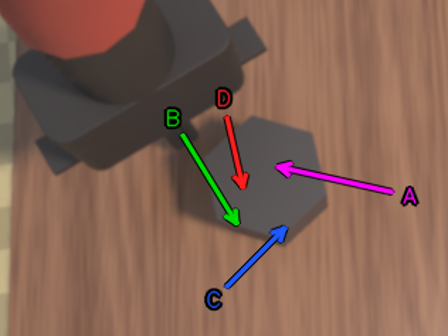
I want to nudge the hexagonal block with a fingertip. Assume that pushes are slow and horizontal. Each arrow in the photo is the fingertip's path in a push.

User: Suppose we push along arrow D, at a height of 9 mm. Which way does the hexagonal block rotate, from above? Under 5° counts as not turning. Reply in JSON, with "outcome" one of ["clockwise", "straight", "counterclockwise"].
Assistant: {"outcome": "counterclockwise"}
